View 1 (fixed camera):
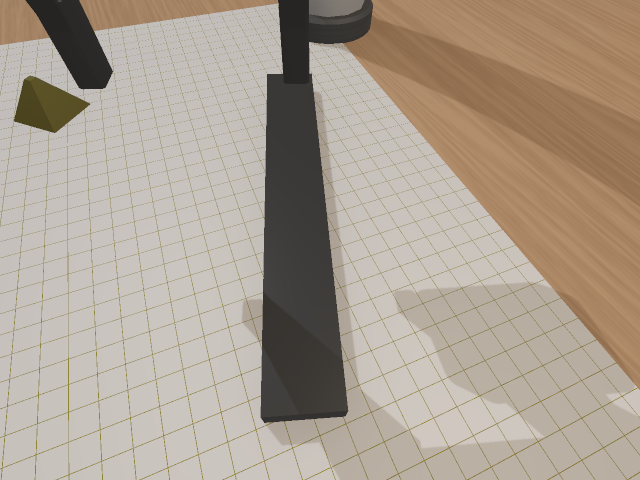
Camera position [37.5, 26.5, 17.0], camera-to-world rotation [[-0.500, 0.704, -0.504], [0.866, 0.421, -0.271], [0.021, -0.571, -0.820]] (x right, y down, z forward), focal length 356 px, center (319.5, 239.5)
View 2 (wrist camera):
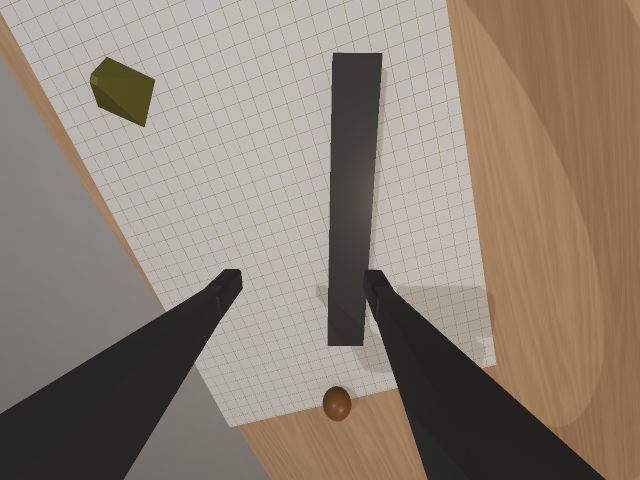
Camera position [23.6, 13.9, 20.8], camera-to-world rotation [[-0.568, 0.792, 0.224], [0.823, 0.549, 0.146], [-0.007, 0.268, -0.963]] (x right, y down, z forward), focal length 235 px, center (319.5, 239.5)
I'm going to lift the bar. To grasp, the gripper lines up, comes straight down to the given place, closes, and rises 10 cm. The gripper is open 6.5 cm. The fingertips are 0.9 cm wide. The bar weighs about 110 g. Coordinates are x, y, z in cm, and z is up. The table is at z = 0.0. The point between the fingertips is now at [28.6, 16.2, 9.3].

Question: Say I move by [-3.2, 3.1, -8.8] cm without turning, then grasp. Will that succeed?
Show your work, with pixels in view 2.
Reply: Open fingertips: [322, 227] and [396, 227]
Their height above the table: 0.5 cm
Way in: clear.
The fingers overlap it by 1.0 cm from their tips.
Width at the pads: 3.5 cm
Once gripped, the pads press on it head-on.
Weight: about 110 g
Center of mass: [349, 222], 0.6 cm horizontally from the middle of where it's gripped
The pads can hold that.
Answer: Yes.

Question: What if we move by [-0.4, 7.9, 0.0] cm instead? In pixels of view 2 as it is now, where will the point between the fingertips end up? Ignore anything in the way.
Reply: [419, 345]

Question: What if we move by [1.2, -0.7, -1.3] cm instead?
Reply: [284, 279]

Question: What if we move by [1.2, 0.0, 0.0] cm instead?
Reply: [290, 296]

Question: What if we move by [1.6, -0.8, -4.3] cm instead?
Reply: [285, 264]

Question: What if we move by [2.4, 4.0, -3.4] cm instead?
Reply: [333, 312]

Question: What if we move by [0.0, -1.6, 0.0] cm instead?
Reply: [278, 263]

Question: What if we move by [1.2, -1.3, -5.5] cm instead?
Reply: [285, 251]
